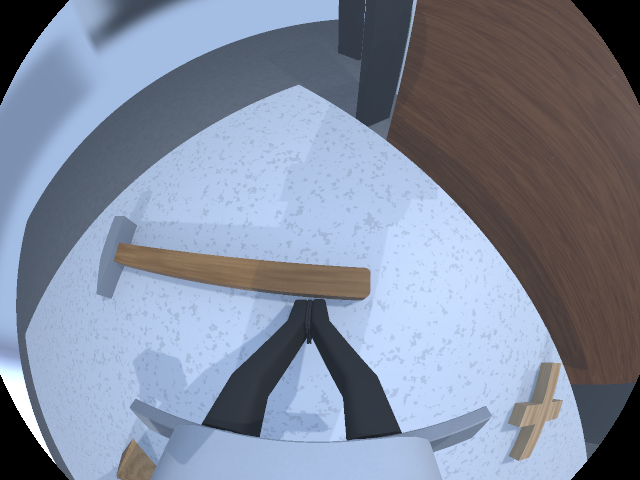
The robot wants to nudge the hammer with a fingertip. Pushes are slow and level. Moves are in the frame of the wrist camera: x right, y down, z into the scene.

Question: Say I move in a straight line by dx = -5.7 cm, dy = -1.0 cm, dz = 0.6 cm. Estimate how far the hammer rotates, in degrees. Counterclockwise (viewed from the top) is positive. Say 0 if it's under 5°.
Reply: 0
